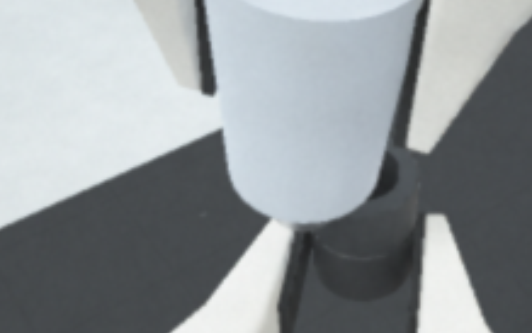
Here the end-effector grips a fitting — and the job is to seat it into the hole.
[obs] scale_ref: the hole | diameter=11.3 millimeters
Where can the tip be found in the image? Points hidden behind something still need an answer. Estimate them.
[302, 205]
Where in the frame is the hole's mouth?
[363, 171]
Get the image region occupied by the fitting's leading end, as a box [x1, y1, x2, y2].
[269, 180, 334, 231]
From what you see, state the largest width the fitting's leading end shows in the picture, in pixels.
66
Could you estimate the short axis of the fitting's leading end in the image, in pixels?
51
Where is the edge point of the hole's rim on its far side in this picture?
[361, 144]
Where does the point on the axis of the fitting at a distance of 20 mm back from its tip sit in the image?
[308, 110]
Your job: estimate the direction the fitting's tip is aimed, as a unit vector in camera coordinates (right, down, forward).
[-0.17, 0.66, 0.73]
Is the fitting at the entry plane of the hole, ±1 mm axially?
yes
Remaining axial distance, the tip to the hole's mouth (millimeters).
0.6 mm
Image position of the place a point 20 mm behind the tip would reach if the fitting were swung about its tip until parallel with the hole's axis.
[293, 107]
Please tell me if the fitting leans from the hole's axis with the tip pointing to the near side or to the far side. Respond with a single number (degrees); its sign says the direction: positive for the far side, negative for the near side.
1
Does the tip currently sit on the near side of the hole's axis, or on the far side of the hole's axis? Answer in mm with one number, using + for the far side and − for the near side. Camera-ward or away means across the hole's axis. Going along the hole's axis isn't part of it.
-6.5
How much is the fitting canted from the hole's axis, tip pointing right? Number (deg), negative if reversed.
-5
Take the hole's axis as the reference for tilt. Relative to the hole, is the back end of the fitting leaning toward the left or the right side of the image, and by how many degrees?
Toward the right side, 5 degrees
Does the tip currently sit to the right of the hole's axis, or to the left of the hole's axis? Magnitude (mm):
9.2 mm left
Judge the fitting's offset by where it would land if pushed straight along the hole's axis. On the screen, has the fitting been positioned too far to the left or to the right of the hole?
It has been positioned too far to the left.
